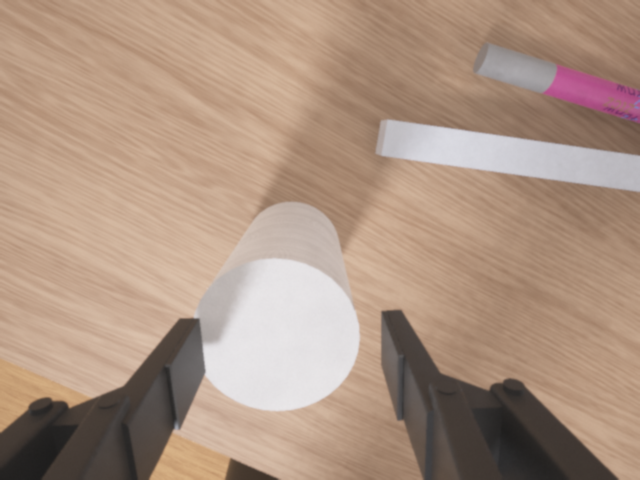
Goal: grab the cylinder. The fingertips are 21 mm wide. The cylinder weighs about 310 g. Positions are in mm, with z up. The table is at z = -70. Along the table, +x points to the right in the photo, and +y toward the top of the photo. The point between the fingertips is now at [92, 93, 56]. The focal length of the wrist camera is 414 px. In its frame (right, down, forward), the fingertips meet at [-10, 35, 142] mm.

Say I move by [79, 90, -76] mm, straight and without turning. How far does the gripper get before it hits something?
About 13 mm

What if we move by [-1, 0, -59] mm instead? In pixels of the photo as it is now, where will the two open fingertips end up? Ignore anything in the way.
[233, 284] and [359, 279]

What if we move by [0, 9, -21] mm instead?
[215, 297] and [373, 291]

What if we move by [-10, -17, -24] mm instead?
[196, 354] and [346, 348]

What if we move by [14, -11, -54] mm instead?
[262, 309] and [390, 304]
